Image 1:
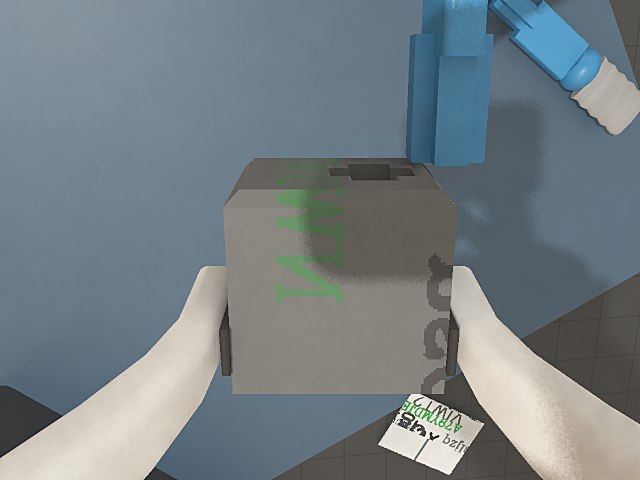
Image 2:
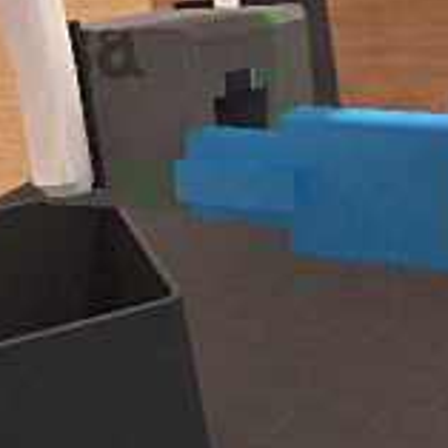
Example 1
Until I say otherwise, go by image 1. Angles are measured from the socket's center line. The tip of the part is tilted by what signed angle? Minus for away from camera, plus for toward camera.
+3°

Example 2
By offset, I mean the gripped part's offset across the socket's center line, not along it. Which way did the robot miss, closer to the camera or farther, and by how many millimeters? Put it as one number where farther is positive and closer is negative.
+7.0 mm

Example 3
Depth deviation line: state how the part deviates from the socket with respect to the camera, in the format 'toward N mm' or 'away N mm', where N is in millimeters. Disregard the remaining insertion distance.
away 7.0 mm

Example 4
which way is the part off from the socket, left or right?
right

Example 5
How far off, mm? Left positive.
-10.7 mm

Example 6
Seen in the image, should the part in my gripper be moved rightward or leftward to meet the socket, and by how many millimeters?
Leftward, 10.7 mm
